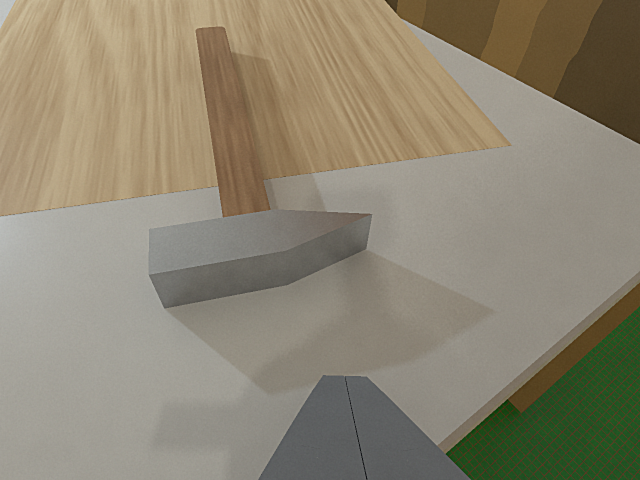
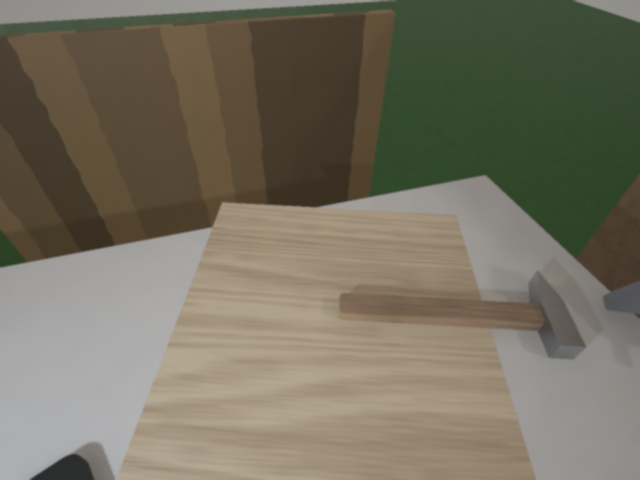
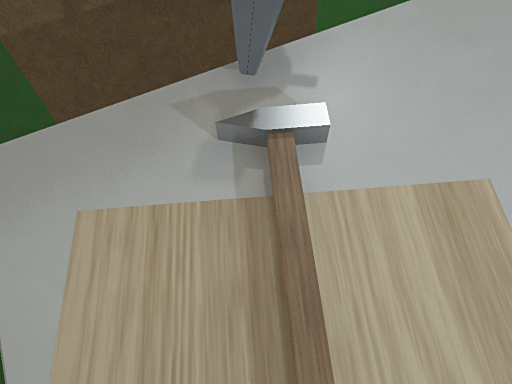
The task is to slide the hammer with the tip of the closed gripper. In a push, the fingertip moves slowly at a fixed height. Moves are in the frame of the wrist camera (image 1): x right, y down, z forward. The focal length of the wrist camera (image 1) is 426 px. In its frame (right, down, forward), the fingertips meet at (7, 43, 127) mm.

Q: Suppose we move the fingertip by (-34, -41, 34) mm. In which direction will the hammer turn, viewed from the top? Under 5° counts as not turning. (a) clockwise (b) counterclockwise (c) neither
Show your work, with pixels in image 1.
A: The push goes from (344, 382) to (250, 243).
In image 1, it goes mostly up.
The center of mass is at (243, 229).
The push's line passes through the center of mass.
Pushing up, through the center of mass, slides it with almost no turn.
Answer: c
